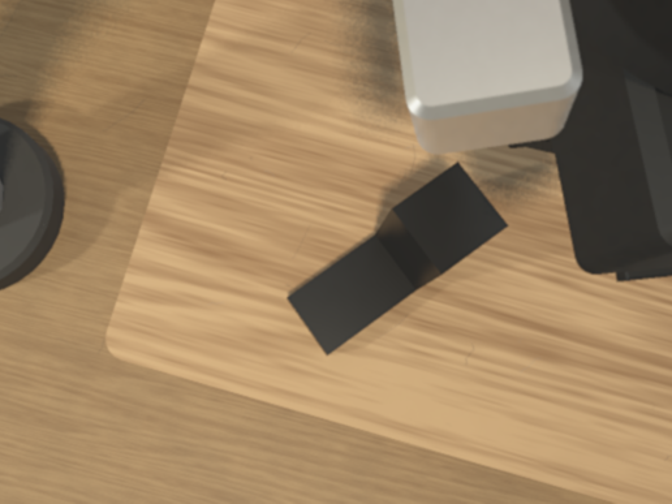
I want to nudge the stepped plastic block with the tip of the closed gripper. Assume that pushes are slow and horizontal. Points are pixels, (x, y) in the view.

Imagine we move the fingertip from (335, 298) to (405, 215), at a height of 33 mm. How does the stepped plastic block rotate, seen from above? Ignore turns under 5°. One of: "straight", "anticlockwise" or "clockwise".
clockwise
